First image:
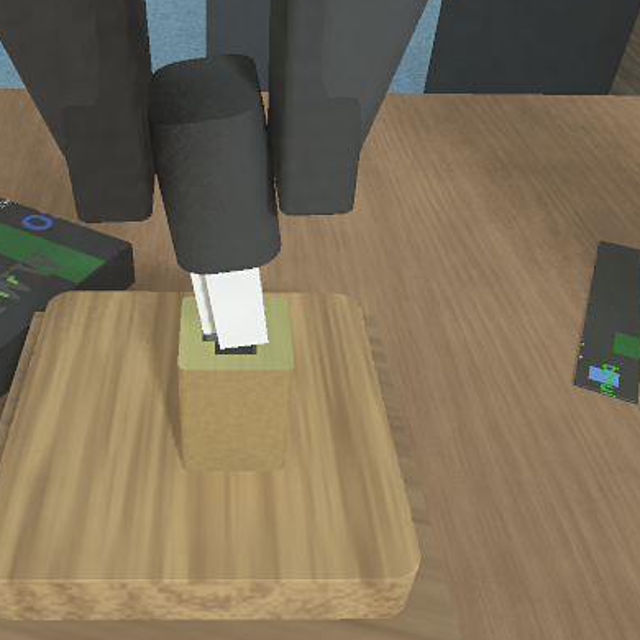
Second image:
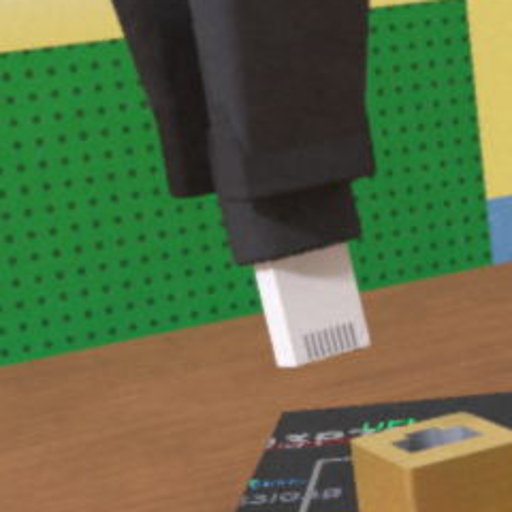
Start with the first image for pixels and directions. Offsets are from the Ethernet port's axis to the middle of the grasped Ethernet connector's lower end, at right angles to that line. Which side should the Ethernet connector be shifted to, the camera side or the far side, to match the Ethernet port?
The far side, 16.1 mm.
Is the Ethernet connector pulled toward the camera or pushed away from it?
pulled
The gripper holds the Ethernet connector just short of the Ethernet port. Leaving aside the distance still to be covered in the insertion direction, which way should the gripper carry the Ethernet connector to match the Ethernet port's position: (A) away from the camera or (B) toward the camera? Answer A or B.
A
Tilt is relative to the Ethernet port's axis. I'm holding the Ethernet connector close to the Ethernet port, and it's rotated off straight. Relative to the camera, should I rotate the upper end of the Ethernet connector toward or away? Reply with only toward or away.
away
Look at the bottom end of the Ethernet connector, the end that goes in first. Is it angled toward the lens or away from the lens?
away
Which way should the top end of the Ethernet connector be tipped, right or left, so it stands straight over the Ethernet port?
It should be tipped right.
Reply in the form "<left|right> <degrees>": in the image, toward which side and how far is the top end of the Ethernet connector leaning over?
left 9
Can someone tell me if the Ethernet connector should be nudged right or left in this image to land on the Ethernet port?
It should be nudged left.
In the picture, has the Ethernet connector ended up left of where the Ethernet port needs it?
No
